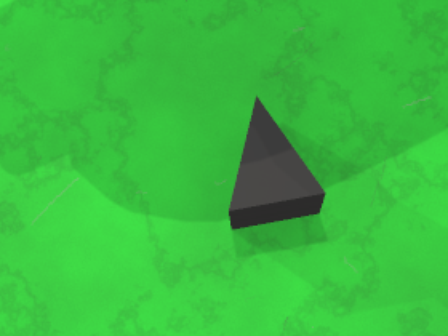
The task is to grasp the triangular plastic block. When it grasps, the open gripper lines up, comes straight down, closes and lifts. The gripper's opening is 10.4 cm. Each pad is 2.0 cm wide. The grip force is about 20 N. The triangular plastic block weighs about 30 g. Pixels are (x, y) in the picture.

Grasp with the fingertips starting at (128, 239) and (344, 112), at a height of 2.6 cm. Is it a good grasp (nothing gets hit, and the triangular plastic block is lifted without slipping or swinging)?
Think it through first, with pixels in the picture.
Way in: clear.
The fingers overlap it by 1.2 cm from their tips.
Width at the pads: 3.2 cm
Once gripped, the pads press on it about 25° from head-on.
Weight: about 30 g
Center of mass: (269, 178), 0.6 cm horizontally from the middle of where it's gripped
The pads can hold that.
Answer: Yes
